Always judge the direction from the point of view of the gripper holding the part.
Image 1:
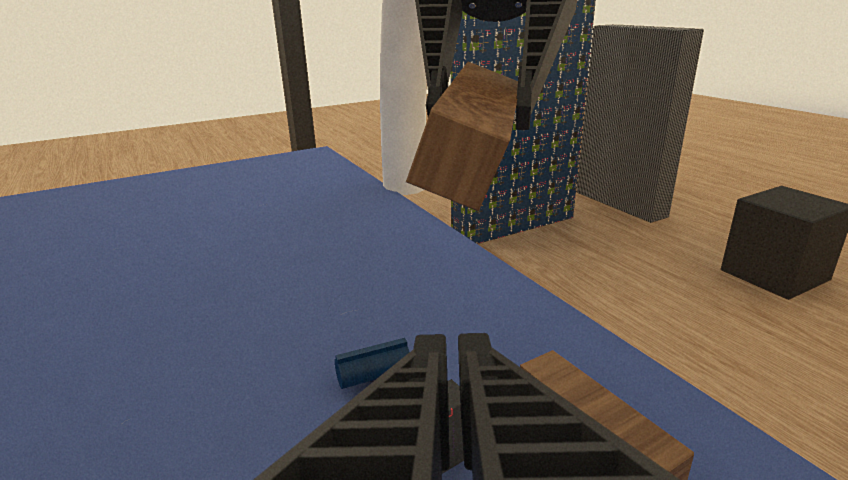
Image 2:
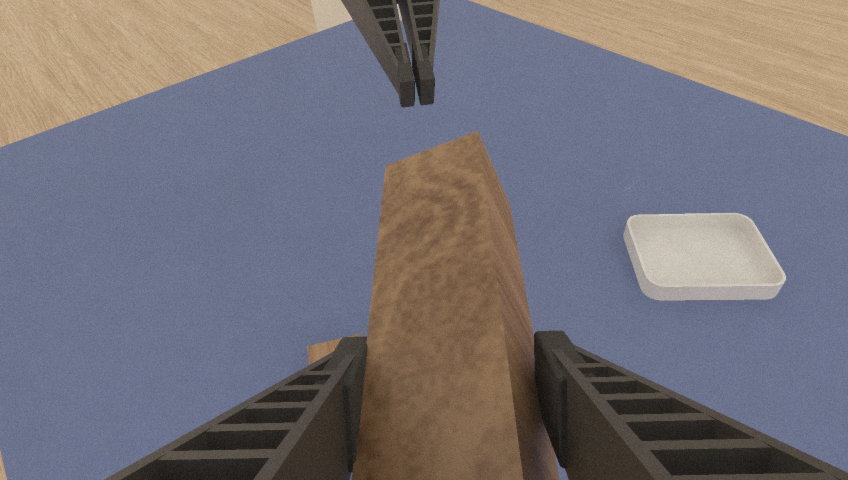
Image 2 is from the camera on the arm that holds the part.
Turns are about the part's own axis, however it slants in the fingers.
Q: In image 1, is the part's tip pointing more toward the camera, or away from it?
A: Toward
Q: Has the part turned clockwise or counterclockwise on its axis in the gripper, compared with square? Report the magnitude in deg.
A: 21° counterclockwise
